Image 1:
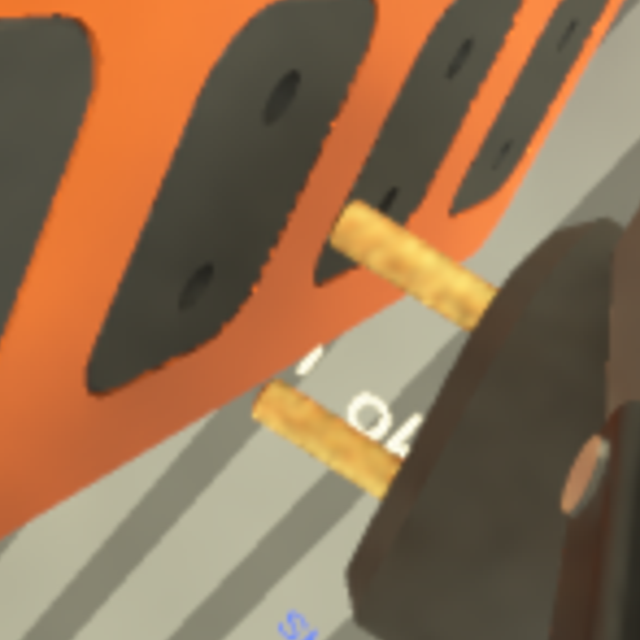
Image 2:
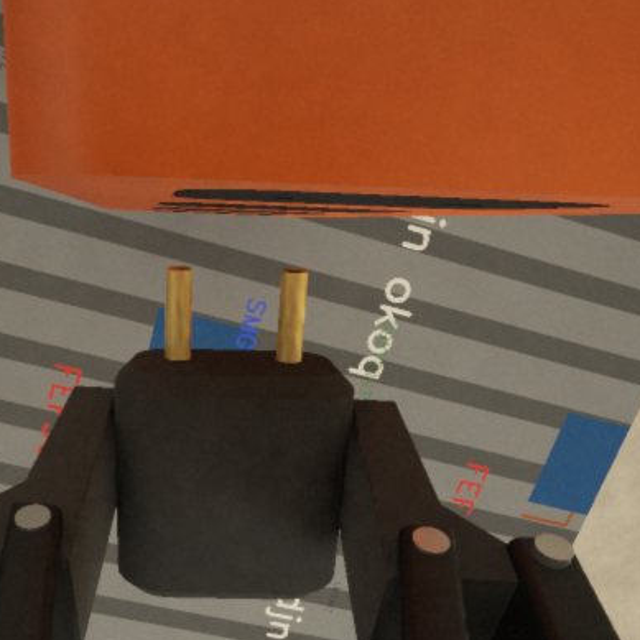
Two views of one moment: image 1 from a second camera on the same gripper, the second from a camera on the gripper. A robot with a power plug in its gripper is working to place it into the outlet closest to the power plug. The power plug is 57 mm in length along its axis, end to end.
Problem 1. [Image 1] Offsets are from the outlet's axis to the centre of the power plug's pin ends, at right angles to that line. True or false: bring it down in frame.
False
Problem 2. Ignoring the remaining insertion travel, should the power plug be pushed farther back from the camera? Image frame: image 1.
No.
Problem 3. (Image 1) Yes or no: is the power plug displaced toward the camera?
No
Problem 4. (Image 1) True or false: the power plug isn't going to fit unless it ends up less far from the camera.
True
